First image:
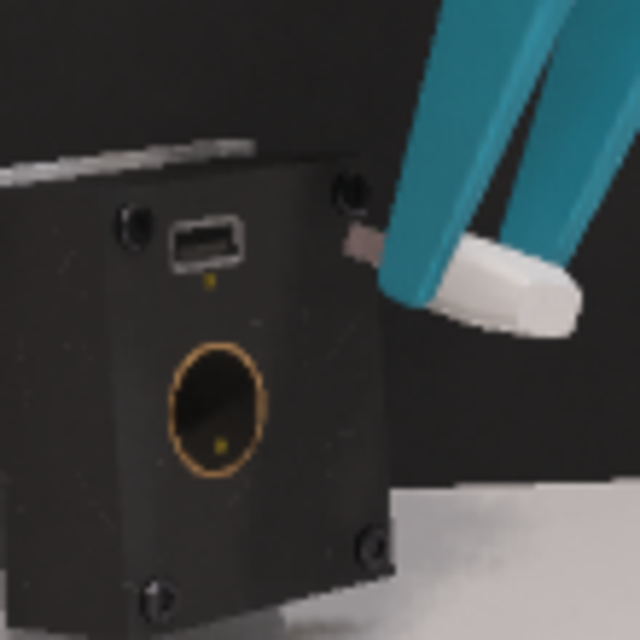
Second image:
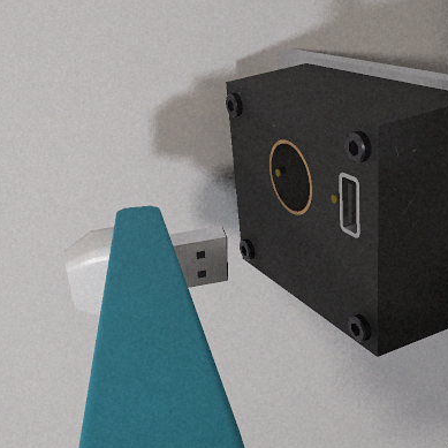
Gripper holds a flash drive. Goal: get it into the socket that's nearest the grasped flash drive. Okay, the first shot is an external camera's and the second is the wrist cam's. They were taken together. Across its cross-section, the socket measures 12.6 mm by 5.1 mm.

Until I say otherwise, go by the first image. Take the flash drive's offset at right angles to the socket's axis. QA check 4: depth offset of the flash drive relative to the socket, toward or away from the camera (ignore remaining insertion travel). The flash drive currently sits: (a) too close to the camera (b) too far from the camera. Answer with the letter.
b

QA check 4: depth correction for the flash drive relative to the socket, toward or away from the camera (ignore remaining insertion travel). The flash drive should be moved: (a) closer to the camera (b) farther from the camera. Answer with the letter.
a

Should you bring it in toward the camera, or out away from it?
In toward the camera

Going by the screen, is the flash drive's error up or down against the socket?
The error is up on the screen.

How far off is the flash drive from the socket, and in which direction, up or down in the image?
0.9 mm up

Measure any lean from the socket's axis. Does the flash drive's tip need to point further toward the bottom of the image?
Yes

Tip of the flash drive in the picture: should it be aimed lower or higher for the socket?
lower

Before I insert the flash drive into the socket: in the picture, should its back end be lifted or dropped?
Lifted

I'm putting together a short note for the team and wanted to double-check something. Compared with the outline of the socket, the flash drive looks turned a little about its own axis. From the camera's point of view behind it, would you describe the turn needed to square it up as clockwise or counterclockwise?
Counterclockwise

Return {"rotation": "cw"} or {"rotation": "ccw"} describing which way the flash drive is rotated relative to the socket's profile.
{"rotation": "cw"}
